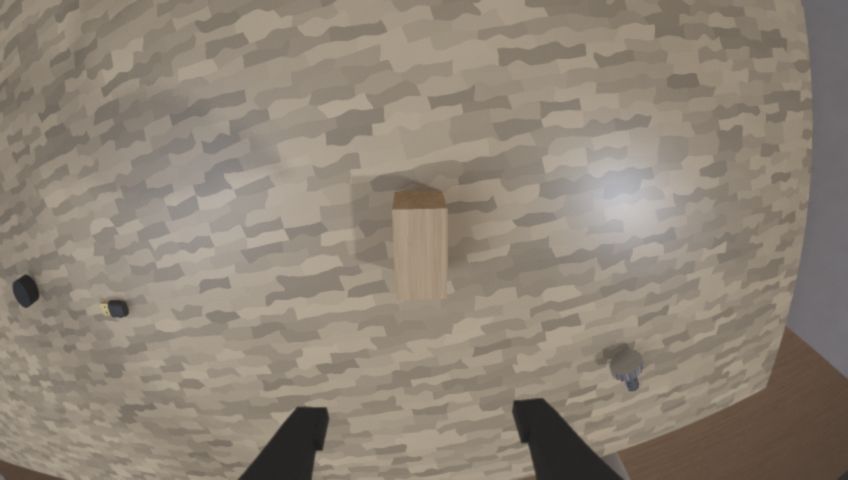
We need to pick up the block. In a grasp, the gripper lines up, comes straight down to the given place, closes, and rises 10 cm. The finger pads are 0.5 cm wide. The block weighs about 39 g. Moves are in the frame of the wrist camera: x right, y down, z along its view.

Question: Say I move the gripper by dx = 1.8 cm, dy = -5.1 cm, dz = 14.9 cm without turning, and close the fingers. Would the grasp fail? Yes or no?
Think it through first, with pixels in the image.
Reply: Open fingertips: (406, 244) and (493, 241)
Their height above the table: 0.1 cm
Way in: a finger hits the block at (405, 272).
Answer: Yes
